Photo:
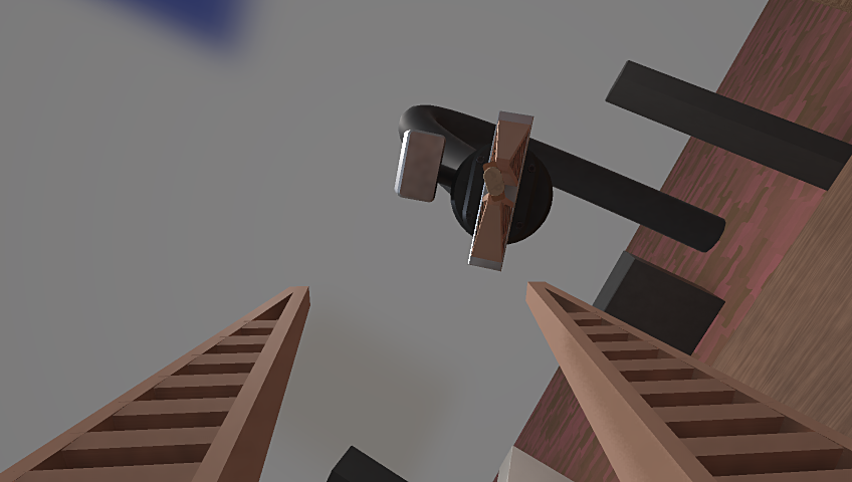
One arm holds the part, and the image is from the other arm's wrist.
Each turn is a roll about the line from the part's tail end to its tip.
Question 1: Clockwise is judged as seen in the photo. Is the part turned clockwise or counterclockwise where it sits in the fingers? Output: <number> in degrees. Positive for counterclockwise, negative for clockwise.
27

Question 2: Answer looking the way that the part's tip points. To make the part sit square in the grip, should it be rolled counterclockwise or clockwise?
counterclockwise

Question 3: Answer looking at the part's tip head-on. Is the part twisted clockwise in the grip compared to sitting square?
no

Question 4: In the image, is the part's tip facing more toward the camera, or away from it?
toward
